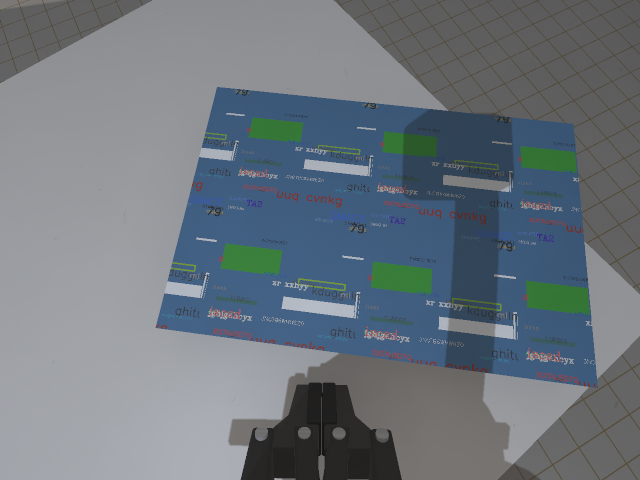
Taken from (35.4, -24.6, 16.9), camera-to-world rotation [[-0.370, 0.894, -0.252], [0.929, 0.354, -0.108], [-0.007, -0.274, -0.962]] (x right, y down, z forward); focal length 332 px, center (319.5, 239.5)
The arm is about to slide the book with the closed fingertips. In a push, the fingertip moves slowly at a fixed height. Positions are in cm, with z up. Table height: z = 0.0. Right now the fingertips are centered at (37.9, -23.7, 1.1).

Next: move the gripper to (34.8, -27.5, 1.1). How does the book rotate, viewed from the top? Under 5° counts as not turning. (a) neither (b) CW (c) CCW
b

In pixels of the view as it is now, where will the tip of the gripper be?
(270, 298)

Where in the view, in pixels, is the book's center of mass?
(378, 224)
